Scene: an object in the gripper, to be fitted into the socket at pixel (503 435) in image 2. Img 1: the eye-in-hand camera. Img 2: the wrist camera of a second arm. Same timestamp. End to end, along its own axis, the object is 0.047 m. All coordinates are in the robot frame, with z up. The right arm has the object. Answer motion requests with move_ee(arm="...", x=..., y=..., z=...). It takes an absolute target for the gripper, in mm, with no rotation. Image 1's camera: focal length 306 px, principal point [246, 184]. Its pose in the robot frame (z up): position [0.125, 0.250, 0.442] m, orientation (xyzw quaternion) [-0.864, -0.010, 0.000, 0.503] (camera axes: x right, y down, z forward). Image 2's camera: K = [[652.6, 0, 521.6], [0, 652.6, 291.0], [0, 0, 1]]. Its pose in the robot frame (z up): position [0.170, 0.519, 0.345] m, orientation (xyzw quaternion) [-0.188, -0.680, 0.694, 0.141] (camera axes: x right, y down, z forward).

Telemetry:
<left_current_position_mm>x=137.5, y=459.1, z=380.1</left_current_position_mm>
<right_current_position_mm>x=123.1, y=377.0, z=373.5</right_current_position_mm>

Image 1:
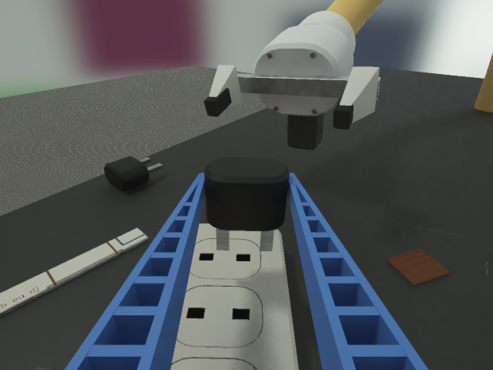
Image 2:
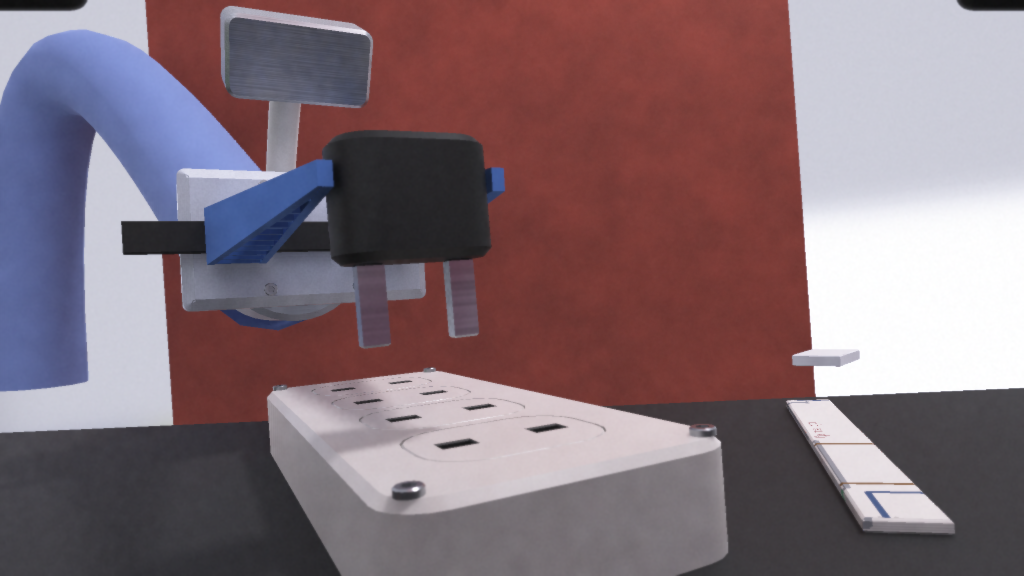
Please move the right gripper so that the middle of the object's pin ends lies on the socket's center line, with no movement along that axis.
move_ee(arm="right", x=111.1, y=393.5, z=373.5)
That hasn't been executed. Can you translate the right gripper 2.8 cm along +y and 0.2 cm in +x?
move_ee(arm="right", x=125.1, y=405.0, z=373.5)
